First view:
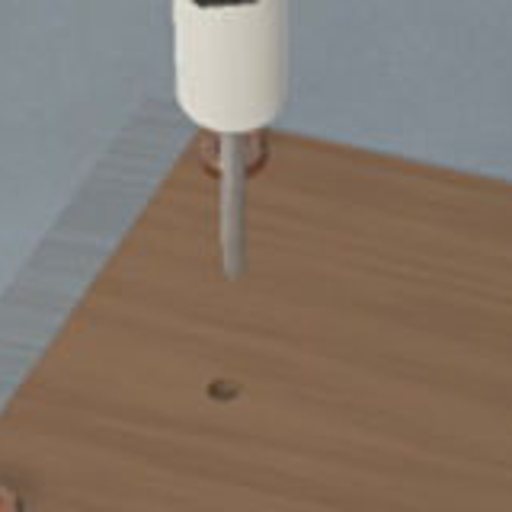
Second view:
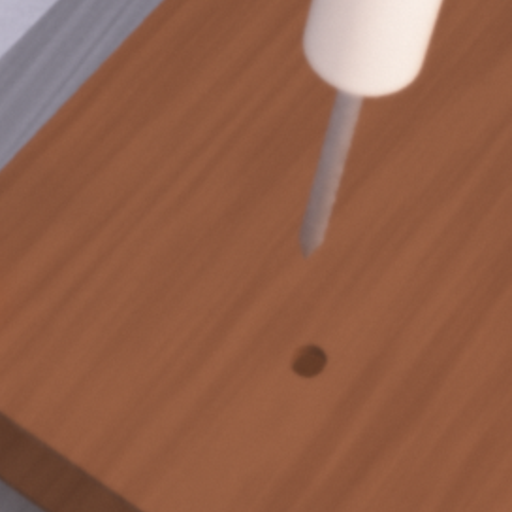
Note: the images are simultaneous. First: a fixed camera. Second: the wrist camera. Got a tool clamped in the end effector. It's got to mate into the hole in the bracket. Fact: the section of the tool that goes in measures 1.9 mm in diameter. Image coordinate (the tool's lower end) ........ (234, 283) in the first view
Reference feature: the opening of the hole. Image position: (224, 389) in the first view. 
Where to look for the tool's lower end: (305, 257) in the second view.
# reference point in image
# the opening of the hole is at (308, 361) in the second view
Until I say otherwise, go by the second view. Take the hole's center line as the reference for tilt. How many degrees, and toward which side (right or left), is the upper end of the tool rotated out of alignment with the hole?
12.3° to the right

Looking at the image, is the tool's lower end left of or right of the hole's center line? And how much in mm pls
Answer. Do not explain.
1 mm right

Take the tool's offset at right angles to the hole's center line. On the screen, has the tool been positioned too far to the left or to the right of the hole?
It has been positioned too far to the right.

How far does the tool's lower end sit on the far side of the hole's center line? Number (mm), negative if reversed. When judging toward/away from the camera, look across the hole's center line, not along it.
2

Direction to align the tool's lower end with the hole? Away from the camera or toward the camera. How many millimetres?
2 mm toward

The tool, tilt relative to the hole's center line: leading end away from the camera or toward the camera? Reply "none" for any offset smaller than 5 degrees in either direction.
none
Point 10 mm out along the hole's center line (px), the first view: (210, 312)
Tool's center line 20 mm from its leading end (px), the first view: (232, 145)
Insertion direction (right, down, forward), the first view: [0.03, 0.70, 0.71]
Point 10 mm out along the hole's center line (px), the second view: (302, 304)
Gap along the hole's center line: 13 mm
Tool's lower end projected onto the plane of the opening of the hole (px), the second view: (313, 334)
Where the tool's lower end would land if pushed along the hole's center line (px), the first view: (251, 386)

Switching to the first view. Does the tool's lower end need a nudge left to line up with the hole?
Yes

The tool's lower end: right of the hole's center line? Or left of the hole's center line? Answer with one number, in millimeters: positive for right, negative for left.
3
